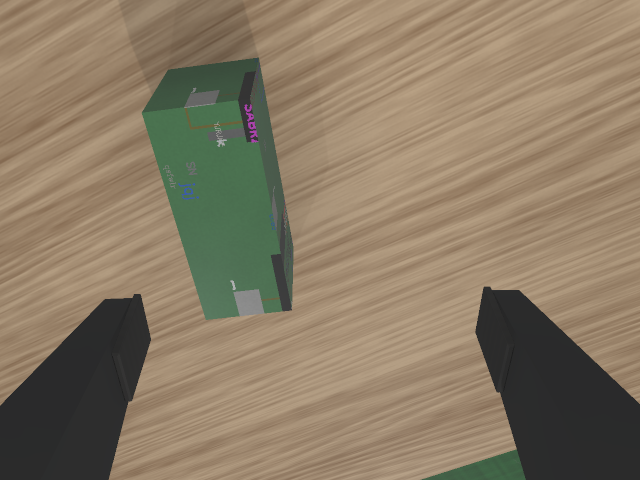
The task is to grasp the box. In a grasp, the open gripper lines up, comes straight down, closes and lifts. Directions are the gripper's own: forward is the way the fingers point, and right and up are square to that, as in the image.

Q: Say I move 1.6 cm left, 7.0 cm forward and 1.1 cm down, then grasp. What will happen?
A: It's held firmly, and lifts cleanly.
